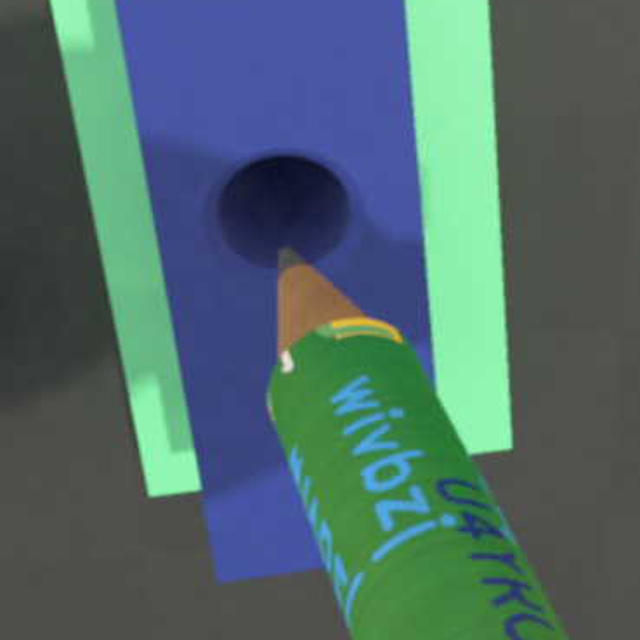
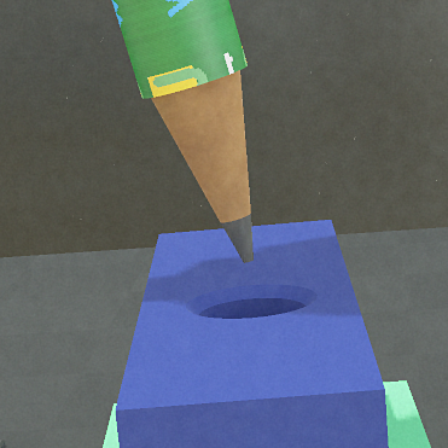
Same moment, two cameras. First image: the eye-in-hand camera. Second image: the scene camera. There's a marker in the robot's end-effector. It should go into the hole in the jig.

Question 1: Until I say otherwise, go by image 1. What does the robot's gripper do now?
Swing the marker's back end 12 degrees to the left, pivoting on its leading end. Move the marker 1 mm nearer to the camera. Then slide it straight in.
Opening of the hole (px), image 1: (284, 220)
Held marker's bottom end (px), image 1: (285, 253)
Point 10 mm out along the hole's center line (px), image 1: (285, 257)
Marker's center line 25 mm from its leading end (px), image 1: (329, 352)
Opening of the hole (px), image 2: (251, 300)
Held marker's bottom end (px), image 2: (248, 261)
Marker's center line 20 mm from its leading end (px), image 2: (215, 150)
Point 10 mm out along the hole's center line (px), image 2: (246, 244)
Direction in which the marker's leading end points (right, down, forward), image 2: [0.29, 0.92, 0.25]
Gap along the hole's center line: 7 mm
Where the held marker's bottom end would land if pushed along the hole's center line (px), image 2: (251, 298)
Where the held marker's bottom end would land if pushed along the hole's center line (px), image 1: (285, 228)
